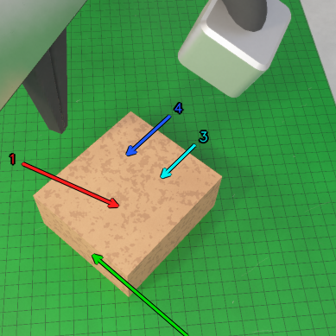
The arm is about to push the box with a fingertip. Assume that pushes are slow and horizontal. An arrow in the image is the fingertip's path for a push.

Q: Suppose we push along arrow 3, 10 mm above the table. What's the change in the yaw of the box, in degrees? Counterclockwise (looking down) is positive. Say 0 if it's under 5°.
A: 0
